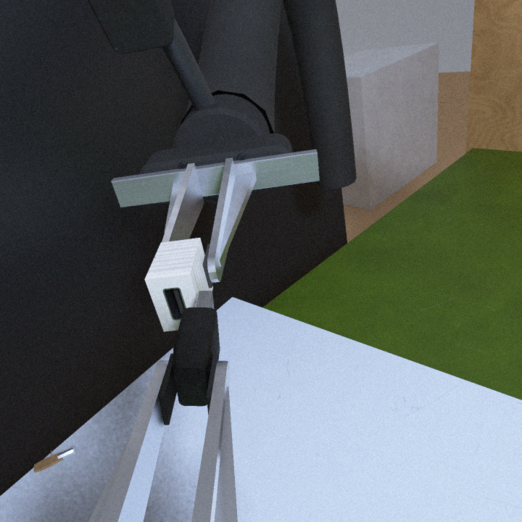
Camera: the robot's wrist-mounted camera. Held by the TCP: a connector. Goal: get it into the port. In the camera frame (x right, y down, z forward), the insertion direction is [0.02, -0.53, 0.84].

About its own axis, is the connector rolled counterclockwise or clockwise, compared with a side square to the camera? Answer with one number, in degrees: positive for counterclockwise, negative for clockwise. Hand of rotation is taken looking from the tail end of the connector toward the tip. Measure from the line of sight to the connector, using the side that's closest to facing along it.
12

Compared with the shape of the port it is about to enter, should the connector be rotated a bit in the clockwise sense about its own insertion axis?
No

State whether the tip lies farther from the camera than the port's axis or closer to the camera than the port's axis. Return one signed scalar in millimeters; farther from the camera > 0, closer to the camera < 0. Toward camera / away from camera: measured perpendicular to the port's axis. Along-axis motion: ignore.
-3.5

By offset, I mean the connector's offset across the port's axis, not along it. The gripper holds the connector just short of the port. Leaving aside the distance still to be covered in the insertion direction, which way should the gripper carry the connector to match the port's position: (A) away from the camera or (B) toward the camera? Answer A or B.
A
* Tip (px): (206, 304)
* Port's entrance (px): (176, 304)
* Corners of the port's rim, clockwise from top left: (163, 289), (178, 288), (188, 317), (173, 319)
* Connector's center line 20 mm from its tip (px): (198, 349)
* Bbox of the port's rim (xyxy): [163, 288, 188, 319]
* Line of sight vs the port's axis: 40°
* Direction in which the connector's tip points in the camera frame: [0.01, -0.56, 0.83]
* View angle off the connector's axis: 41°
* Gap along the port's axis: 1.0 mm
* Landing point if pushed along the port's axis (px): (207, 302)
